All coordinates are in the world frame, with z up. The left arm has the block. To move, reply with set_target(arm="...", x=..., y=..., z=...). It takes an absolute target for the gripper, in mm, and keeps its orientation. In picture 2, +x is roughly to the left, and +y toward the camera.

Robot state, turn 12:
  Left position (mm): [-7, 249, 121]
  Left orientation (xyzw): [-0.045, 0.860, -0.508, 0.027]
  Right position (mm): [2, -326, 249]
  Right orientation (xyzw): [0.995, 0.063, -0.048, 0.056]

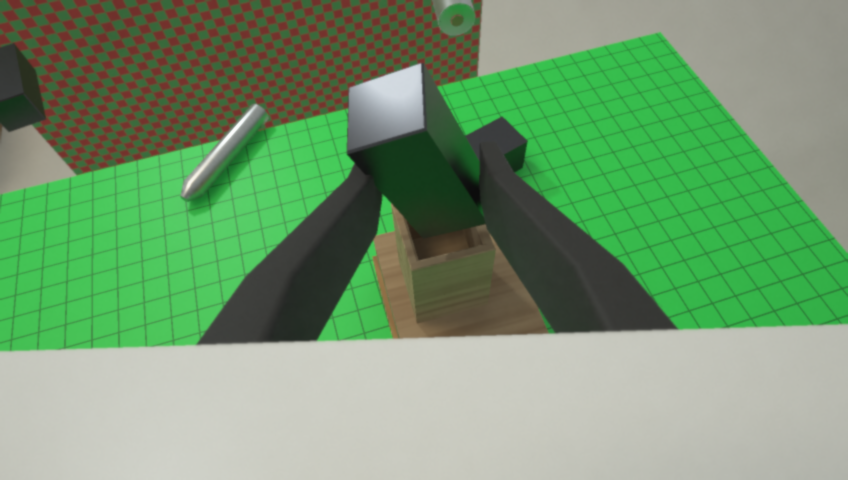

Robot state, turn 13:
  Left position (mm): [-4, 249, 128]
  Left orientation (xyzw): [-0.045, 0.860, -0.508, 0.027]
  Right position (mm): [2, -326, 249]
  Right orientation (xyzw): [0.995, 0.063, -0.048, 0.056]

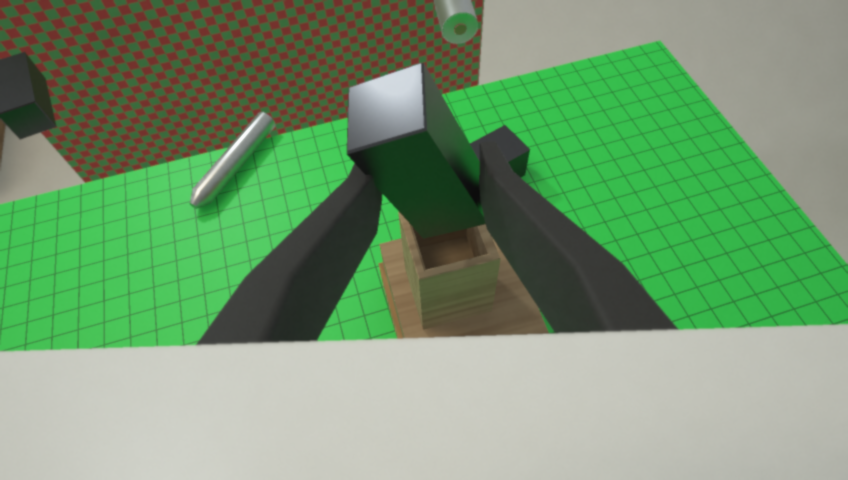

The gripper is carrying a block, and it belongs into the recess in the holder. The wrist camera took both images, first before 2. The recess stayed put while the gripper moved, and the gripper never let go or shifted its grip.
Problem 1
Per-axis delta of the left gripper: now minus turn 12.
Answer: [3, 0, 7]

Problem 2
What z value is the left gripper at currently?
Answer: 128 mm

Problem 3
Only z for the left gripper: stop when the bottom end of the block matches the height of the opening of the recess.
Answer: set_target(arm="left", x=-4, y=249, z=108)
